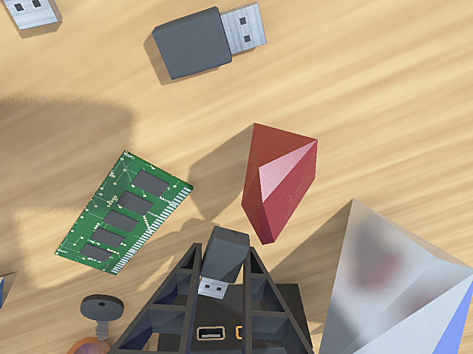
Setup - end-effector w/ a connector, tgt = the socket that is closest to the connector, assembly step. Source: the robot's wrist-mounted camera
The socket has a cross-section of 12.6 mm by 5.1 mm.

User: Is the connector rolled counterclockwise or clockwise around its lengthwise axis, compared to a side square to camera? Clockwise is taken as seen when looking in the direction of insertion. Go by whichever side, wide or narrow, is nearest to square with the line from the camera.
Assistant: counterclockwise
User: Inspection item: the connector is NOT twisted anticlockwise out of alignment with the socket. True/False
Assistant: True
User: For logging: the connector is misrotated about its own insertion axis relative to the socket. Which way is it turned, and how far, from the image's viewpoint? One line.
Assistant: clockwise 5 degrees
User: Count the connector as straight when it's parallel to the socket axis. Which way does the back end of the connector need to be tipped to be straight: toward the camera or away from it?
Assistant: The back end needs to be tipped toward the camera.
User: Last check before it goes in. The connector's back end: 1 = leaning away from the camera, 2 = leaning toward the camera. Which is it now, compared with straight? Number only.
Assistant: 1
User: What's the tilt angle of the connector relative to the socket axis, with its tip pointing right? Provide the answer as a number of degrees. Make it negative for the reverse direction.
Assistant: -15
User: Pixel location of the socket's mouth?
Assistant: (210, 333)
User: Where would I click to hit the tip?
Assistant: (209, 292)
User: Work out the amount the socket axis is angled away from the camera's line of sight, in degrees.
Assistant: 26°
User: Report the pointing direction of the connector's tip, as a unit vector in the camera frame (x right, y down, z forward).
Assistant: [-0.31, 0.86, 0.41]
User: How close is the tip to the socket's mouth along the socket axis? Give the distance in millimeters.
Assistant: 38.1 mm
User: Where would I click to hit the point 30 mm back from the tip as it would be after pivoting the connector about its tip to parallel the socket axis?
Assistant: (211, 249)
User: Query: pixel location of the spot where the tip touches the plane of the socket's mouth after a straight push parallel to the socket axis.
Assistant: (208, 334)
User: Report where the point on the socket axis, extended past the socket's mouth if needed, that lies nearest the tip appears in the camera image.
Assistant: (212, 292)
